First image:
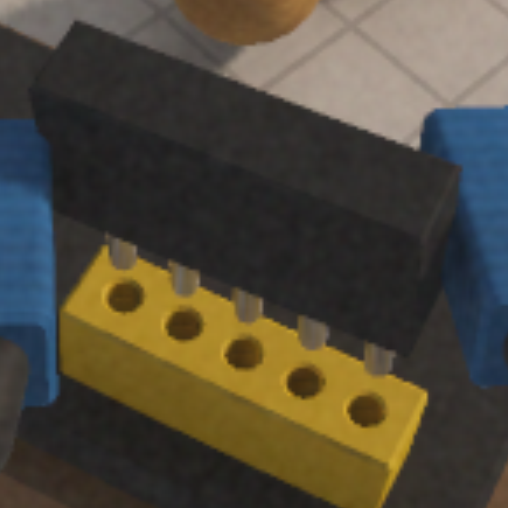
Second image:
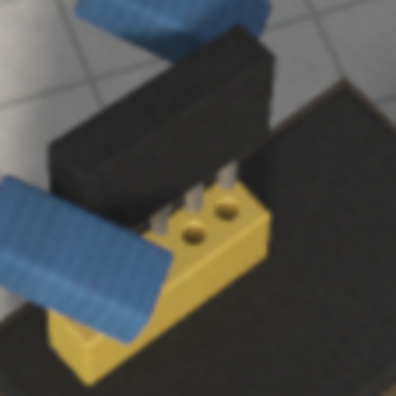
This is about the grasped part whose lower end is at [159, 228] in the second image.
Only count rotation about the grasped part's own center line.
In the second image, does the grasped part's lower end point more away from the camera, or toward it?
away
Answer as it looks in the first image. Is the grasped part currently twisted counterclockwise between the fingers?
no
